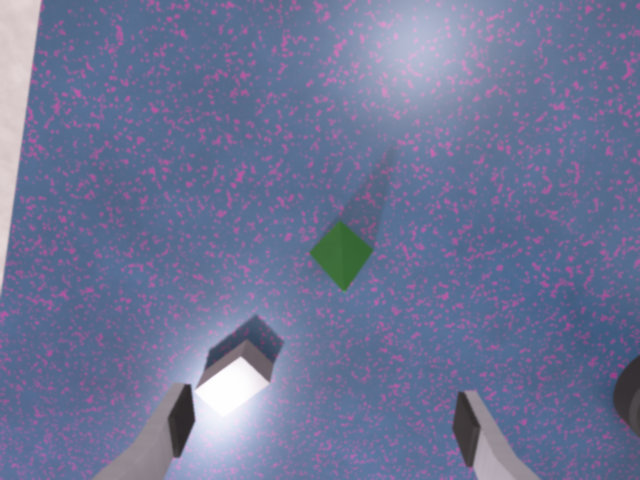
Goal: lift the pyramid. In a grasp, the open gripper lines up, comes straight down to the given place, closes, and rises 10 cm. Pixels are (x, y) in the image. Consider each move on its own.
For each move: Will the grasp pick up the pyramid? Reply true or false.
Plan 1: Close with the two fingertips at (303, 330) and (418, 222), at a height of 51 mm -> true
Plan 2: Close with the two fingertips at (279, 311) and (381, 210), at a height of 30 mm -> true
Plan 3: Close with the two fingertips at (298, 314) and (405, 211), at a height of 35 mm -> true
